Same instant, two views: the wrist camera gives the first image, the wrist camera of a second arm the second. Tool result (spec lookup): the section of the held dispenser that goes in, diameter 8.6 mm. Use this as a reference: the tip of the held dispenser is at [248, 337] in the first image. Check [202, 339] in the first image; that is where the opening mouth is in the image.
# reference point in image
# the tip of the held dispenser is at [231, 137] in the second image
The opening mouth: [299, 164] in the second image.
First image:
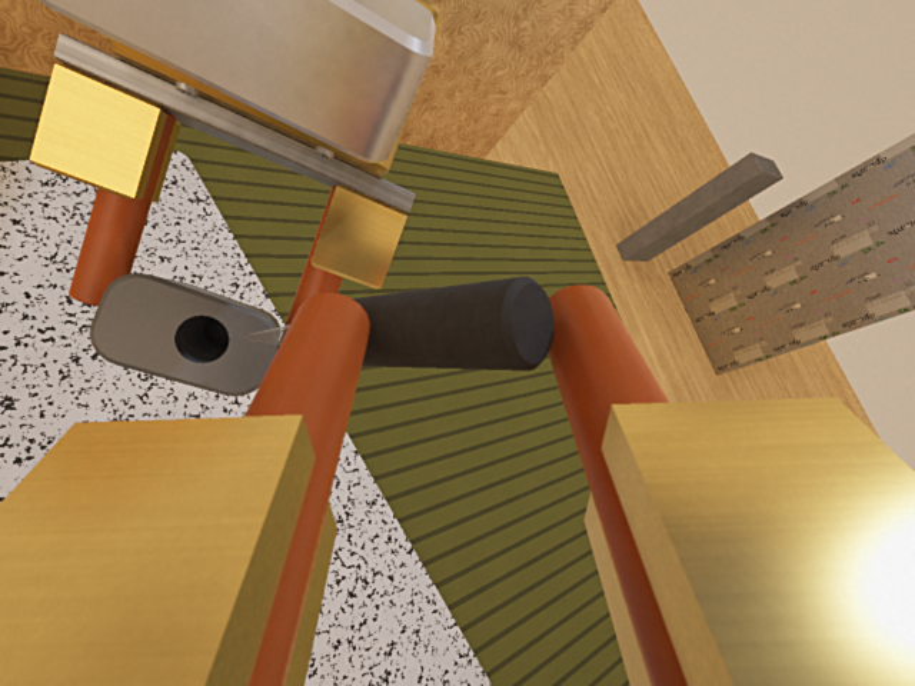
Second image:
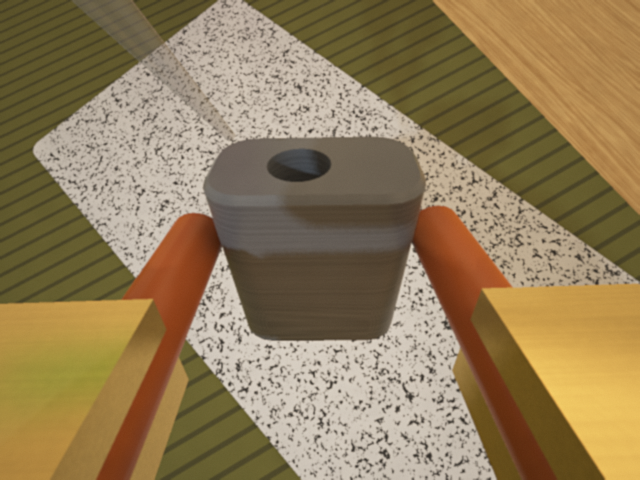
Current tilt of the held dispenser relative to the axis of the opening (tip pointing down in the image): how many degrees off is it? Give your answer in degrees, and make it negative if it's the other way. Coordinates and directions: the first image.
4
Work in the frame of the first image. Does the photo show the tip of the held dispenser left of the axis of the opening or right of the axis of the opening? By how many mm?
11.8 mm right
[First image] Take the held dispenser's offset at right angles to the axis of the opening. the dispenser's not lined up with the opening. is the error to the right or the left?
to the right
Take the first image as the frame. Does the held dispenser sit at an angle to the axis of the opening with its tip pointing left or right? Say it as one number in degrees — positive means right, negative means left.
-29
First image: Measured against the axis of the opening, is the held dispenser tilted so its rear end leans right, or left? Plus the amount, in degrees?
29° right
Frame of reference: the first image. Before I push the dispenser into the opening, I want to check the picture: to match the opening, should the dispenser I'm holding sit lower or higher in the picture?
lower
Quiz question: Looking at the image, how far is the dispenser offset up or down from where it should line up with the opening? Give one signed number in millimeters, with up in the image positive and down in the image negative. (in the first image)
+0.7 mm
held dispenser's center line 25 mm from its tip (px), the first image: [299, 335]
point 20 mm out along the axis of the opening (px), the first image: [187, 345]
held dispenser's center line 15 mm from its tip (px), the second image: [158, 58]
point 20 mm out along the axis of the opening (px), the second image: [290, 49]
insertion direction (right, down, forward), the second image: [0.02, 0.72, 0.69]
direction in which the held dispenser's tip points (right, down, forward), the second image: [0.44, 0.46, 0.77]
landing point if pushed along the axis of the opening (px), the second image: [240, 178]
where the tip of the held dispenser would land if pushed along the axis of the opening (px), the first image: [250, 335]
